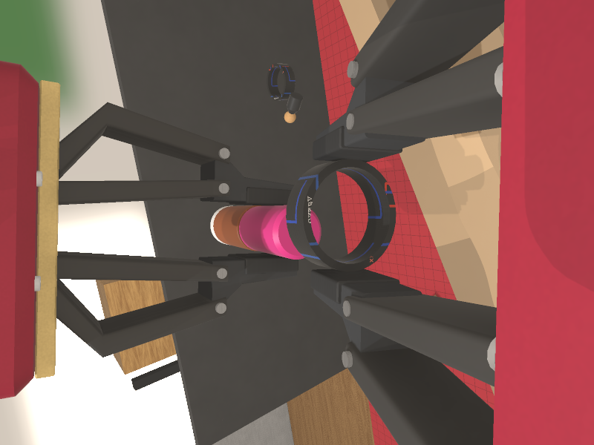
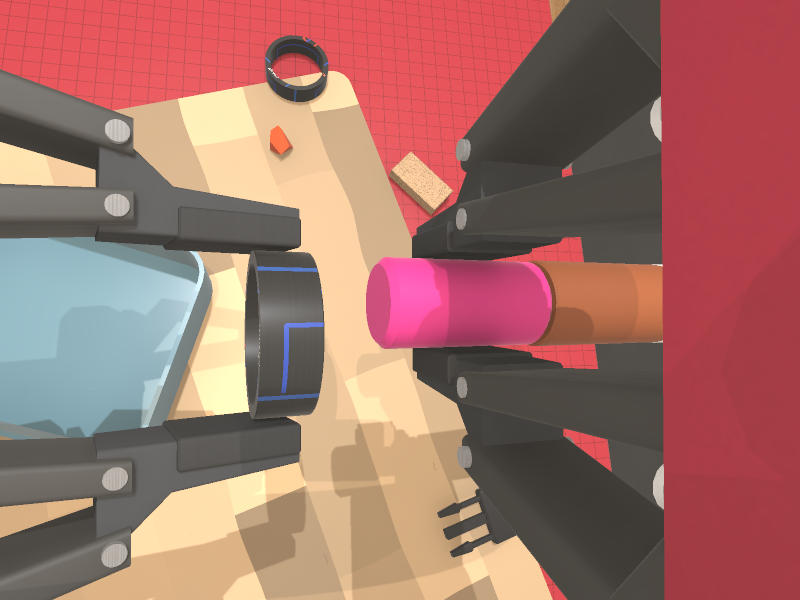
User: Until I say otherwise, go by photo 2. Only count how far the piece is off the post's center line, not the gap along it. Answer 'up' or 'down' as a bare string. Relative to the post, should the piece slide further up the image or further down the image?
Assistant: up
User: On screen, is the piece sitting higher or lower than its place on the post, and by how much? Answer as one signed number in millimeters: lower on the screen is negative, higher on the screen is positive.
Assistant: -7.9 mm
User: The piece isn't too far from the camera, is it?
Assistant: Yes, it is.
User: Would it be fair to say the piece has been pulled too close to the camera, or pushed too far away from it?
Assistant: pushed
